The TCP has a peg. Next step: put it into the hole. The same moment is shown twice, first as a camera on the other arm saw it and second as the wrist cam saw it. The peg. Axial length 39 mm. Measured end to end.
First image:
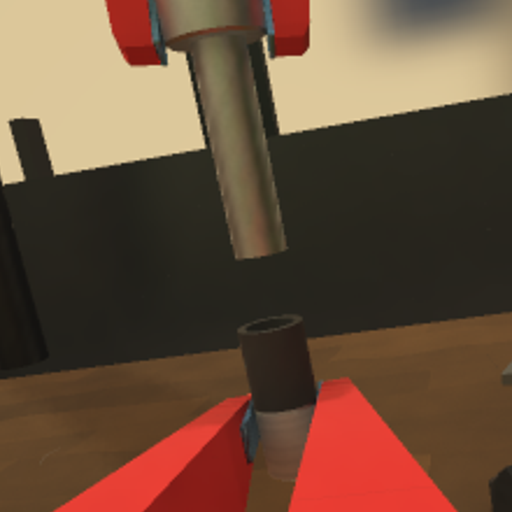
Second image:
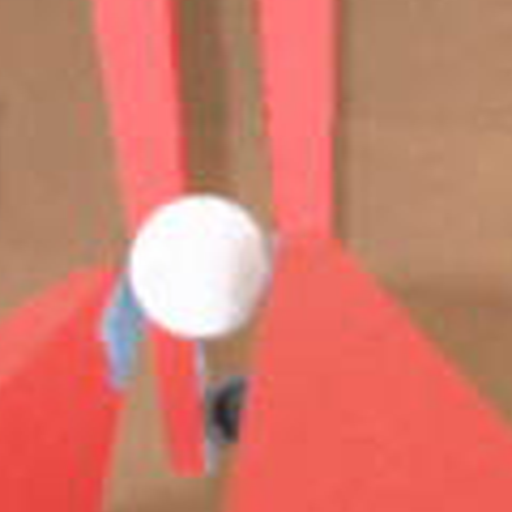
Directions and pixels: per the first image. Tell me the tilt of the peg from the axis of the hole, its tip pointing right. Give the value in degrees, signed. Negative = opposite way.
0
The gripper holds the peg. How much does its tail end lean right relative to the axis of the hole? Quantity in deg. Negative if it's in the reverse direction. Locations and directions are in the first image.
0
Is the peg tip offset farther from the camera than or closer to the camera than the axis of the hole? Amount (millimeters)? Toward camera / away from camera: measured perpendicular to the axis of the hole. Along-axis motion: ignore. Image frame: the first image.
closer, 17 mm
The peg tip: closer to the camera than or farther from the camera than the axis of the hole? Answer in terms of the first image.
closer
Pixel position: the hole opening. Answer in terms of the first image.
[269, 324]
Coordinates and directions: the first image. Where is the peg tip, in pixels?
[261, 253]
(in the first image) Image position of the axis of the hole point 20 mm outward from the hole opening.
[247, 215]
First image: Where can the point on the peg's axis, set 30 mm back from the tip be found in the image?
[219, 47]
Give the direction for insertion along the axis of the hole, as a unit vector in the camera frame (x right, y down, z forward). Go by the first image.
[0.16, 0.95, 0.26]
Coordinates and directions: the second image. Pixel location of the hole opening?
[244, 413]
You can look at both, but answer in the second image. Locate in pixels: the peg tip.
[212, 291]
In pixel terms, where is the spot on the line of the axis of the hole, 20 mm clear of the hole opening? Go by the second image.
[243, 417]
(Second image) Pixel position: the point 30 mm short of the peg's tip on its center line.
[203, 273]
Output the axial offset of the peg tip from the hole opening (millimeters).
15 mm
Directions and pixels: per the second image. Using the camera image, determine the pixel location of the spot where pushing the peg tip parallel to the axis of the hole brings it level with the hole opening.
[215, 298]
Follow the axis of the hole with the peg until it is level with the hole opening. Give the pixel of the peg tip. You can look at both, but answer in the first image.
[280, 344]
